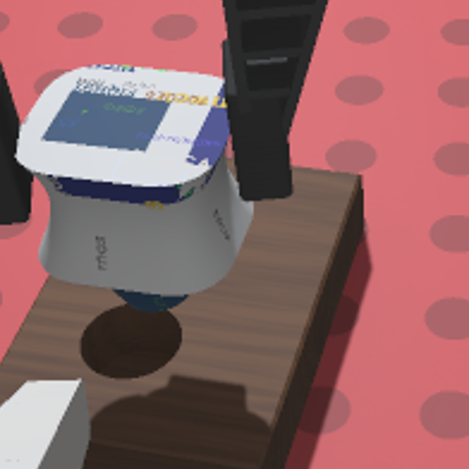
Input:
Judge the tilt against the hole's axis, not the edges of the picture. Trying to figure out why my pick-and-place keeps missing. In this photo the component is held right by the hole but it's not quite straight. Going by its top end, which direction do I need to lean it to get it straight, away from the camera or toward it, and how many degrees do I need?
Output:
Toward the camera, 2°
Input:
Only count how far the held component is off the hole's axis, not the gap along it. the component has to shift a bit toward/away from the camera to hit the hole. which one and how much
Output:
away, 4.1 mm
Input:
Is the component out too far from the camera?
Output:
No
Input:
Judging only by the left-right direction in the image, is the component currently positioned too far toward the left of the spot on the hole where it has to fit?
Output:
No
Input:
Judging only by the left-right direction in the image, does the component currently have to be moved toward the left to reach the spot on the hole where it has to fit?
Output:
Yes
